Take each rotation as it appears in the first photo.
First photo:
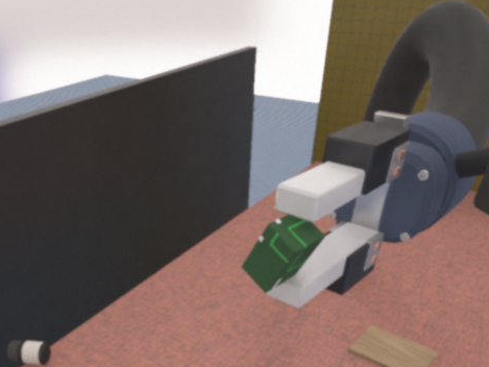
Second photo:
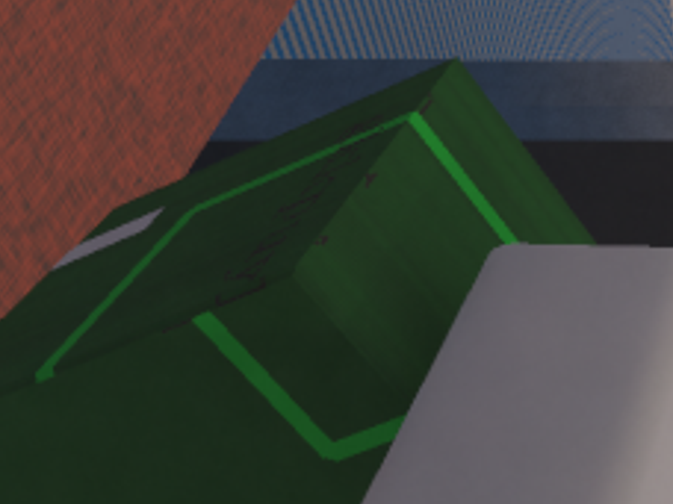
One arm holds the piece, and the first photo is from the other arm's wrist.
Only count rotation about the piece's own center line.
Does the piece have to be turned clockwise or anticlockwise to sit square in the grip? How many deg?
Anticlockwise, 26.4 deg
